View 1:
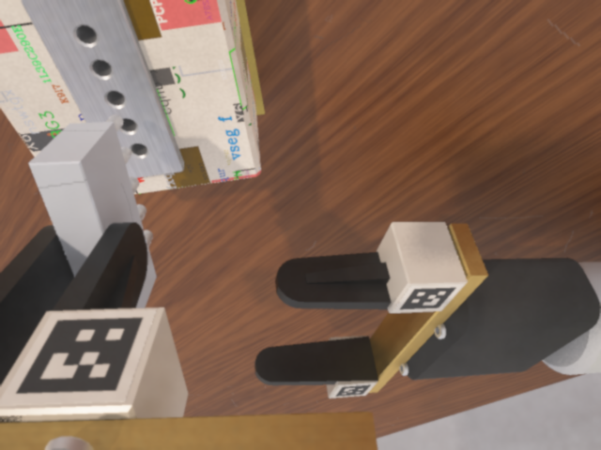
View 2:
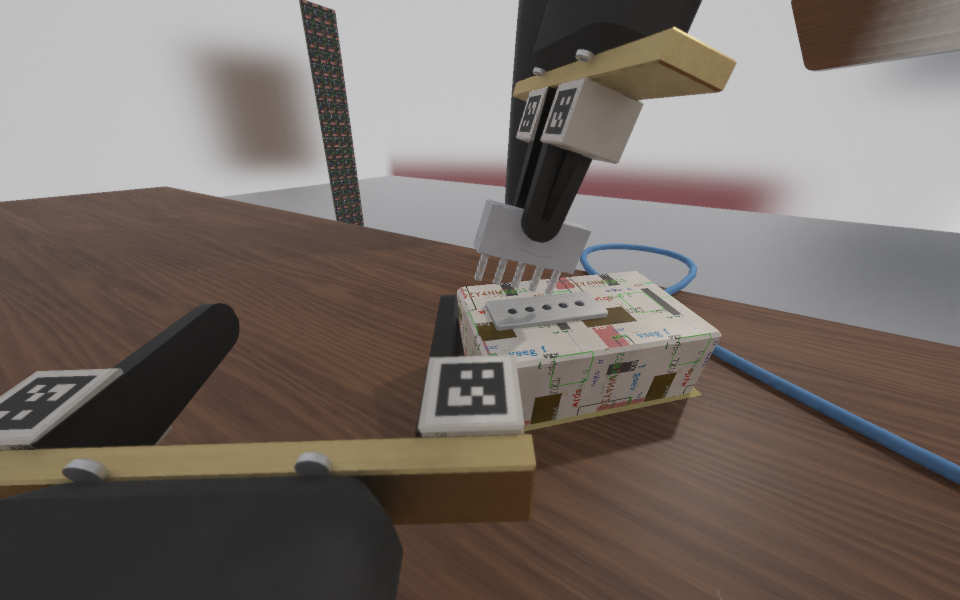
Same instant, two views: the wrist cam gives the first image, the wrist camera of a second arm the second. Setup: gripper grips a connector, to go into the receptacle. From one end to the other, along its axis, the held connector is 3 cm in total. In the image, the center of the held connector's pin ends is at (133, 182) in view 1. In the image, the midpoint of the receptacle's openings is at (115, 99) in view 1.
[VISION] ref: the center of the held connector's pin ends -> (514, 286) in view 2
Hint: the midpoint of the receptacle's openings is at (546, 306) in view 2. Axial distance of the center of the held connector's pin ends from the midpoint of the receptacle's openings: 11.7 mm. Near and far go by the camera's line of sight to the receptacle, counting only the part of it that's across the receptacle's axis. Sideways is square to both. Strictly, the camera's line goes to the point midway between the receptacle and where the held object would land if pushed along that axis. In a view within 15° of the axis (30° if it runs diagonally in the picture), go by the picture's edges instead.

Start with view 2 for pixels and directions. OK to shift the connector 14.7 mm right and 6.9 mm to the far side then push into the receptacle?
Not yet. Swing the connector's tail end 12 degrees left and 11 degrees to the near side, pivoting on its leading end. Turn it 4 degrees counterclockwise, as seen from its tail end. Then make that move, and push it straight in.
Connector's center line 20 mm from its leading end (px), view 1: (106, 228)
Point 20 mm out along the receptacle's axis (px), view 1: (101, 154)
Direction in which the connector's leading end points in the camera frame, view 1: [-0.01, -0.56, 0.83]
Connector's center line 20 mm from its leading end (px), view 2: (530, 240)
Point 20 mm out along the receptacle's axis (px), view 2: (553, 265)
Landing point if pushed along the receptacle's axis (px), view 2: (511, 310)
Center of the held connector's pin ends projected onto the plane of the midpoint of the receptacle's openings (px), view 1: (138, 151)
